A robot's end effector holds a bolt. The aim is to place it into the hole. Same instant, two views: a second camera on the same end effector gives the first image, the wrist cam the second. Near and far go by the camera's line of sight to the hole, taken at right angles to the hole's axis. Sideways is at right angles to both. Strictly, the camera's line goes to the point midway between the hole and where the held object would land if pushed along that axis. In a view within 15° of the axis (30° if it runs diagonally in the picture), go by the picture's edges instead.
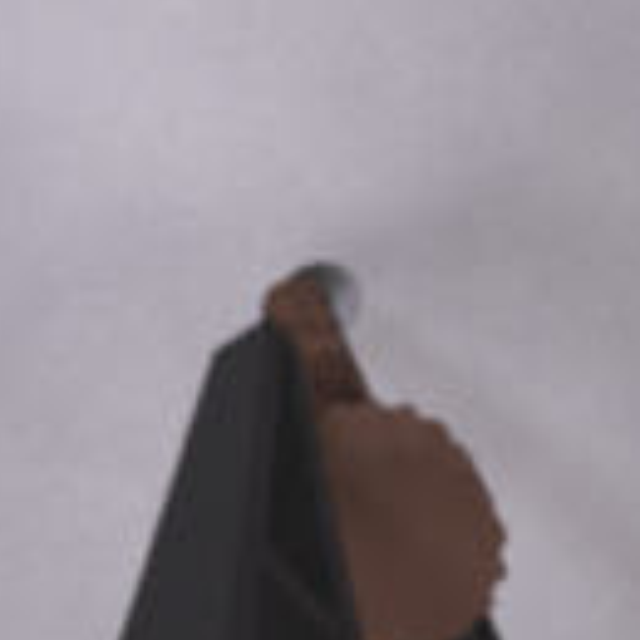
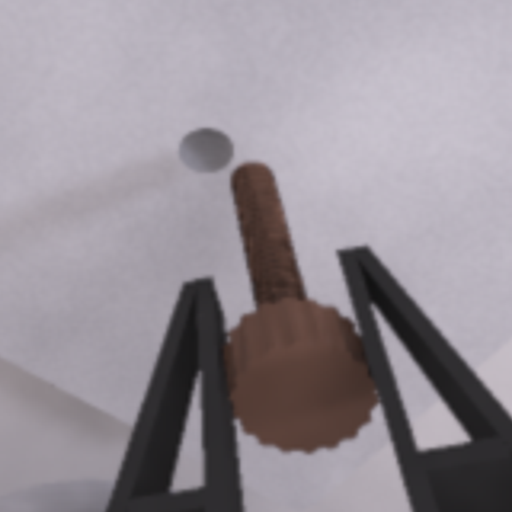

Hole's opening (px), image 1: (320, 302)
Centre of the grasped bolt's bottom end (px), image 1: (294, 308)
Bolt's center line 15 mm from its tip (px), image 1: (341, 426)
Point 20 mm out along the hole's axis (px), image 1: (401, 454)
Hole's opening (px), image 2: (206, 151)
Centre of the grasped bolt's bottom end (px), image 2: (252, 178)
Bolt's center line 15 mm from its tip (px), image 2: (277, 285)
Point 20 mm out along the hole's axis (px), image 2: (225, 289)
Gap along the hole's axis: 7.0 mm
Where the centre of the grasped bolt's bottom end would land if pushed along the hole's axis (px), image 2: (243, 136)
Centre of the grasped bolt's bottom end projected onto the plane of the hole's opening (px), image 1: (273, 264)
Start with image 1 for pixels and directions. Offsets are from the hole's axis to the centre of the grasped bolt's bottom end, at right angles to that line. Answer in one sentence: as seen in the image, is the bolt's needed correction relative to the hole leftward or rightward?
Its needed correction is rightward.
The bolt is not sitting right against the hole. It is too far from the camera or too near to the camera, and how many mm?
Too near to the camera, by 4.4 mm.
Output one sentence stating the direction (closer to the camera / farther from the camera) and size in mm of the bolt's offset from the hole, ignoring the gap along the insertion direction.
The bolt is 4.4 mm closer to the camera.
